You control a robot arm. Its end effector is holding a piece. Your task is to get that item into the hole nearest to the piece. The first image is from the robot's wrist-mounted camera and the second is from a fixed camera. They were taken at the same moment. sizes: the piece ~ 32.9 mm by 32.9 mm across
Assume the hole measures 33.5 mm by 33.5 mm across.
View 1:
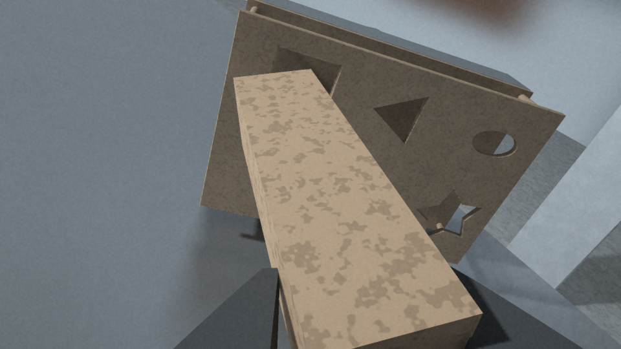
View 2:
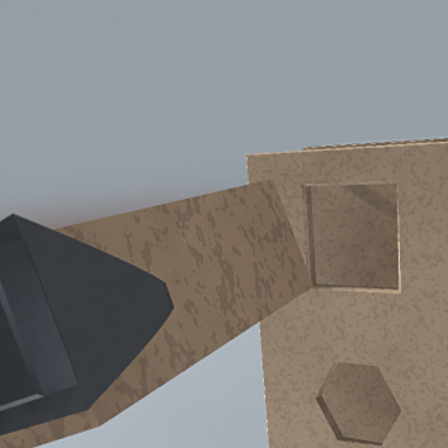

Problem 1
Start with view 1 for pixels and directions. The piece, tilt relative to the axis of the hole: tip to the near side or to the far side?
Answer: near side

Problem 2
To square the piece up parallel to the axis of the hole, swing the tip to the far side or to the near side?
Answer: far side

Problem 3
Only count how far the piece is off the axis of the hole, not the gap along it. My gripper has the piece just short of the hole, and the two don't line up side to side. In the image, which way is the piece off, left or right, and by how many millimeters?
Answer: Left, 11.8 mm

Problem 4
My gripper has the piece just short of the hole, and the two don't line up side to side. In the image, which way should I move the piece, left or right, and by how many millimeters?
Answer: Right, 11.8 mm

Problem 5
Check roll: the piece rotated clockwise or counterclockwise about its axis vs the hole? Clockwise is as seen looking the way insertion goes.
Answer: counterclockwise

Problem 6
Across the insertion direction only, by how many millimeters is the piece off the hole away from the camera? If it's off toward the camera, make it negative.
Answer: -3.9 mm

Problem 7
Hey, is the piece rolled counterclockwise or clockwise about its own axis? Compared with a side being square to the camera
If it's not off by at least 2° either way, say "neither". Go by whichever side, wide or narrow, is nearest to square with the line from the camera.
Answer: clockwise

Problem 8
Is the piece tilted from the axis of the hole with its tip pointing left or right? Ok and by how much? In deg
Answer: left, 15°

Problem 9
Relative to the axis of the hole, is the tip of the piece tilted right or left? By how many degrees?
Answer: left, 15°
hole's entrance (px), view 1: [301, 86]
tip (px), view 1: [275, 108]
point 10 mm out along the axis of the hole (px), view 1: [301, 93]
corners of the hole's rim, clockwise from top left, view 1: [279, 47], [340, 66], [320, 122], [263, 106]
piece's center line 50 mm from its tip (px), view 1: [303, 174]
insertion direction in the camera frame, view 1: [-0.01, -0.54, 0.84]
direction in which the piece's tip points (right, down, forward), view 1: [-0.26, -0.59, 0.77]
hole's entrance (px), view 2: [350, 237]
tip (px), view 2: [244, 252]
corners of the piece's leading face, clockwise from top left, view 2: [178, 219], [272, 178], [313, 286], [219, 320]
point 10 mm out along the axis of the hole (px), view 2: [334, 242]
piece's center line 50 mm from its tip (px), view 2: [170, 284]
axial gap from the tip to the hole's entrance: 41.3 mm
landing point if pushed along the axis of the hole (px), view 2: [317, 233]
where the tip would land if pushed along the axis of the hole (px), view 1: [279, 77]

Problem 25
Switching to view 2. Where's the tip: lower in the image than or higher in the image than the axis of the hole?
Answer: higher

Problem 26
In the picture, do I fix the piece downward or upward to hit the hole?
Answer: Fix it downward in the picture.

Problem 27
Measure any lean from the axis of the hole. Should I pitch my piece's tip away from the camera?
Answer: No.
